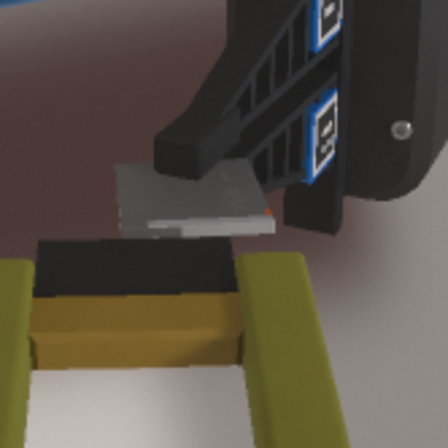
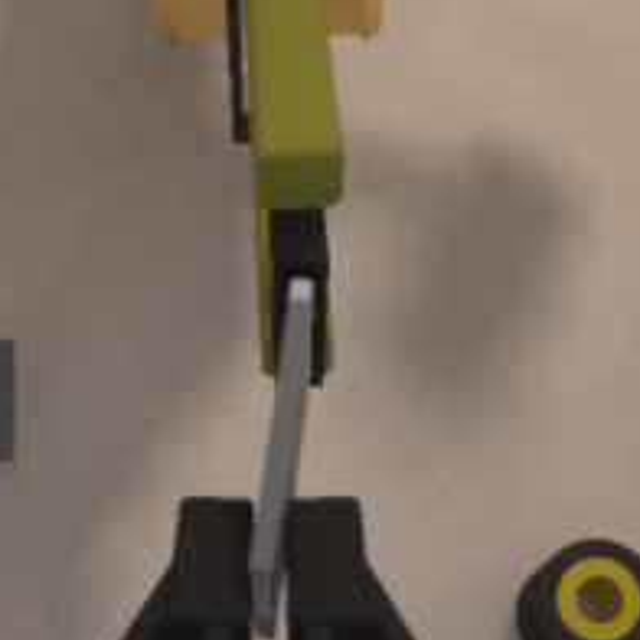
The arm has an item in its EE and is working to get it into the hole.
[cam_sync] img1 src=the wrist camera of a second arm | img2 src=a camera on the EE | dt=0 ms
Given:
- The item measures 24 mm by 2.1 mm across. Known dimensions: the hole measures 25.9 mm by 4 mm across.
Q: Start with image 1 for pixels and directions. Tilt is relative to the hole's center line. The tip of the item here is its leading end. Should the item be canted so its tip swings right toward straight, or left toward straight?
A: Left
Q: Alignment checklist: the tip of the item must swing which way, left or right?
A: left
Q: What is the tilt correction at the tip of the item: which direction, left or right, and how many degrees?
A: Left, 3°
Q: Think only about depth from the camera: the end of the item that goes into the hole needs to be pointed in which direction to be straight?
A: Away from the camera
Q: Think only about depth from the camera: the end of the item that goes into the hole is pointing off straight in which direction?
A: Toward the camera
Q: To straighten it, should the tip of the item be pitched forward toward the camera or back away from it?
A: The tip should be pitched back away from the camera.
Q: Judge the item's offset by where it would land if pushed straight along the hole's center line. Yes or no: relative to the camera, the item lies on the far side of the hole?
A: Yes
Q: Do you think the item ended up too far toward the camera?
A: No
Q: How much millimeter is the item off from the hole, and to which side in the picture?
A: 10.0 mm to the right
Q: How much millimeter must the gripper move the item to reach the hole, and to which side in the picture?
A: 10.0 mm to the left
